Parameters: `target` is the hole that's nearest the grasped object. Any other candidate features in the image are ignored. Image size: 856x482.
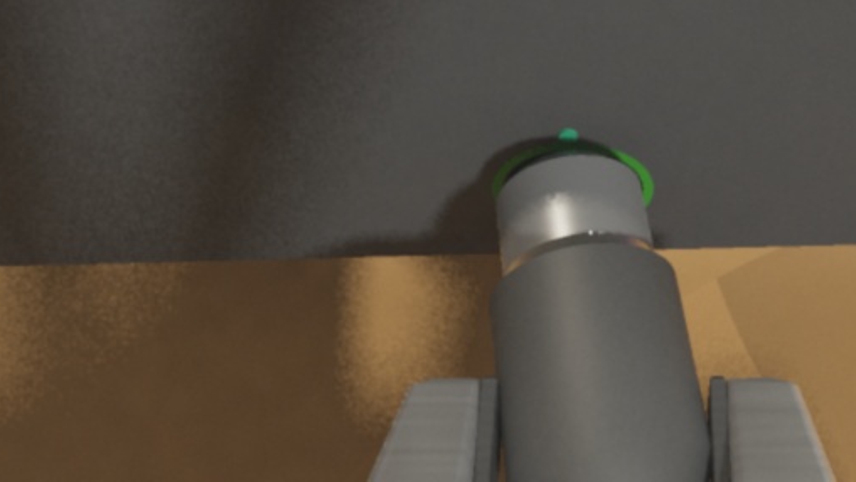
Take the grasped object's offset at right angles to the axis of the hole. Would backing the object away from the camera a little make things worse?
No

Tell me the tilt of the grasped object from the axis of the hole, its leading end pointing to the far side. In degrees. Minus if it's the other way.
0.7

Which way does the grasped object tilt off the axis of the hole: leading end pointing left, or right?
left

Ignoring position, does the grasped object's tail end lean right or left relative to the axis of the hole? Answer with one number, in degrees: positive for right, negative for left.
8.0

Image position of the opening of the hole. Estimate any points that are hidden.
(572, 189)

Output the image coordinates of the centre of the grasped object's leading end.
(566, 180)

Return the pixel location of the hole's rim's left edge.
(502, 189)

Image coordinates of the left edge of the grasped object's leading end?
(515, 185)

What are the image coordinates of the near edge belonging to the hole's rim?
(573, 149)

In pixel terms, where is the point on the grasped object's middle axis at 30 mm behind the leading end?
(607, 446)

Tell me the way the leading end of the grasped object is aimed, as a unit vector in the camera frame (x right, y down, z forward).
[-0.16, -0.73, 0.66]

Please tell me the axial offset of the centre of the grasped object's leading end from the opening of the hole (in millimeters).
2.8 mm

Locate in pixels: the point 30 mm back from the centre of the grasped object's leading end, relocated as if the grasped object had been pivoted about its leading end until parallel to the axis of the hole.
(562, 451)

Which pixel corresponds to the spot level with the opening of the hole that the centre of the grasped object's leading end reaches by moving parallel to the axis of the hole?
(566, 159)
